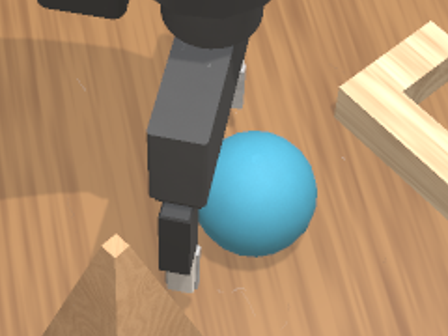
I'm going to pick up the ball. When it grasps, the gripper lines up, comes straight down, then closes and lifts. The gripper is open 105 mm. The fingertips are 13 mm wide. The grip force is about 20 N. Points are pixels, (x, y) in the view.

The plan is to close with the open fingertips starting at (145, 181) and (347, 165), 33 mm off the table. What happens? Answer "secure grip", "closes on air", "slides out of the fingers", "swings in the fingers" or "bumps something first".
secure grip
